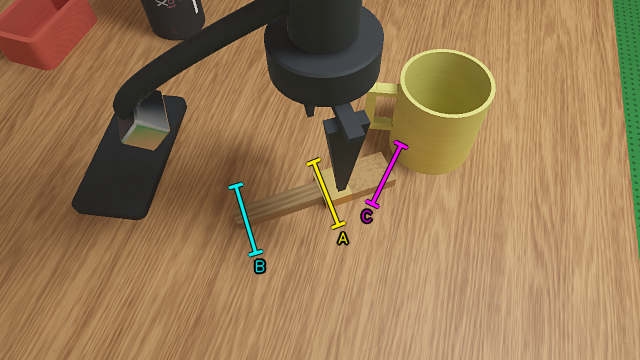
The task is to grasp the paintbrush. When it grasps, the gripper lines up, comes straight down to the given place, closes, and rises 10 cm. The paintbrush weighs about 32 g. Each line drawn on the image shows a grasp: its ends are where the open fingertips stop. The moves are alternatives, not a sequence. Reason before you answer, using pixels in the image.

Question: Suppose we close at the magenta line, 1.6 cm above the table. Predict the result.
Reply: Open fingertips: (372, 203) and (401, 144)
Way in: a finger hits the mug at (410, 94).
Answer: A finger hits the mug on the way in.

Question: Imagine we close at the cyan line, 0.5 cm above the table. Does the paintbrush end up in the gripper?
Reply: Open fingertips: (235, 185) and (255, 253)
Way in: clear.
The fingers overlap it by 0.7 cm from their tips.
Width at the pads: 1.7 cm
Once gripped, the pads press on it head-on.
Weight: about 32 g
Center of mass: (322, 190), 7.6 cm horizontally from the middle of where it's gripped
The pads can hold that.
Answer: Yes
